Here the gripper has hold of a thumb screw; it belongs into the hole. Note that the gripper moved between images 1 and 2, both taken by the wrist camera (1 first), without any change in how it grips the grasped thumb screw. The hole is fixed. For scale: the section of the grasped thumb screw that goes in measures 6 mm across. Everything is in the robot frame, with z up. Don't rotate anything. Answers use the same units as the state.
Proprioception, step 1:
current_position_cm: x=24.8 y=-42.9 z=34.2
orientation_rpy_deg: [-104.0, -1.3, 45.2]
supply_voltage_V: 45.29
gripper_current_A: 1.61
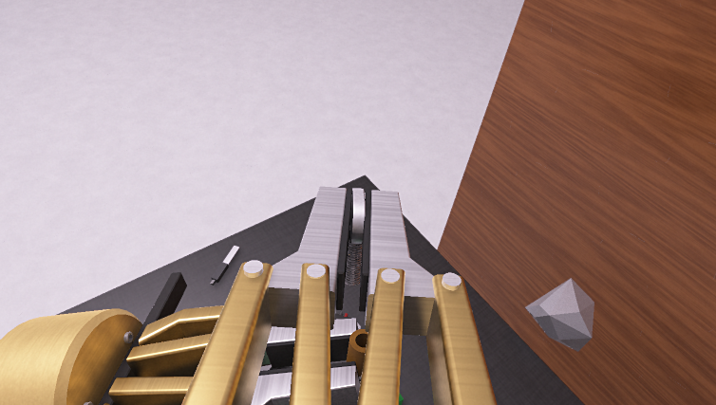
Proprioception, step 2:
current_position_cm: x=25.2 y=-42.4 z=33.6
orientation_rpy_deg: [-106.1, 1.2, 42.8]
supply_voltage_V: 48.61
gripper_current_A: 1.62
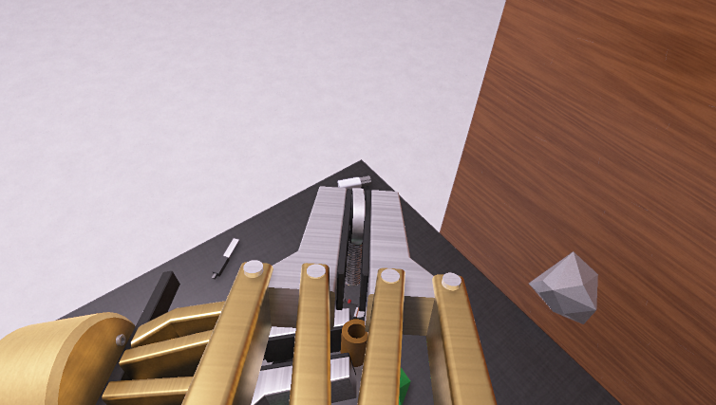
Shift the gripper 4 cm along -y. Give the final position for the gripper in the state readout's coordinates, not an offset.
x=25.2 y=-46.4 z=33.6
